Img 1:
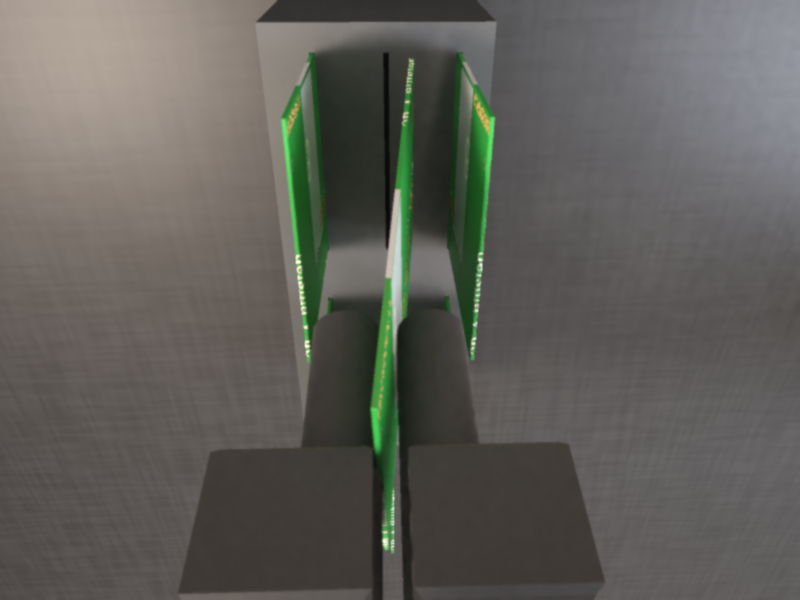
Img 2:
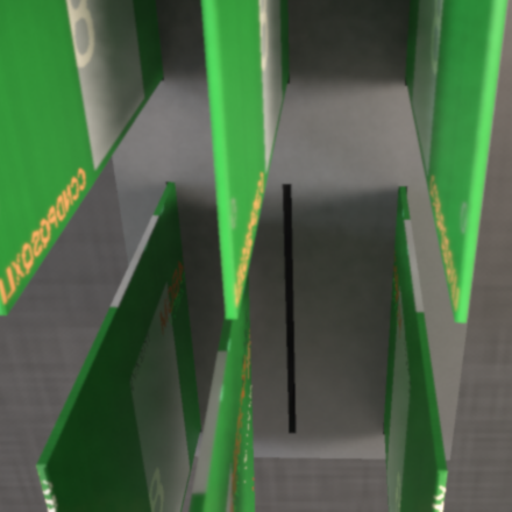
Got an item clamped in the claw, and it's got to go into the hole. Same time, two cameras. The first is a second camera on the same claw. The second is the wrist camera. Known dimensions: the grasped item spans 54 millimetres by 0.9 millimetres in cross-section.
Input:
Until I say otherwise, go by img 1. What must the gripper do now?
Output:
Swing the item's tail end 6 deg right and 16 deg toward the camera, pivoting on its leading end. Shift the item 6.2 mm left and 3.4 mm away from the camera. Then slide it straight in.
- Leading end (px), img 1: [411, 160]
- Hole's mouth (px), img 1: [387, 160]
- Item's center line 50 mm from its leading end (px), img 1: [397, 317]
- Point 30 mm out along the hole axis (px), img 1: [388, 208]
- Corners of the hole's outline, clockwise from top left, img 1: [383, 56], [388, 56], [390, 246], [385, 246]
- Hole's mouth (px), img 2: [290, 321]
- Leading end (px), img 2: [248, 382]
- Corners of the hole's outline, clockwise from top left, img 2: [282, 188], [291, 189], [296, 430], [288, 429]
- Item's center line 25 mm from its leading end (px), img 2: [240, 481]
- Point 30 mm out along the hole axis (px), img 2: [273, 469]
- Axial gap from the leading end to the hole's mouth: 10.5 mm
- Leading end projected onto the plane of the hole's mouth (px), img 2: [256, 338]
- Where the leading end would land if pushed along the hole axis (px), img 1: [409, 146]
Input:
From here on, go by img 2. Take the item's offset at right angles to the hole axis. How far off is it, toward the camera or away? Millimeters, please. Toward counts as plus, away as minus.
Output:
-4.6 mm
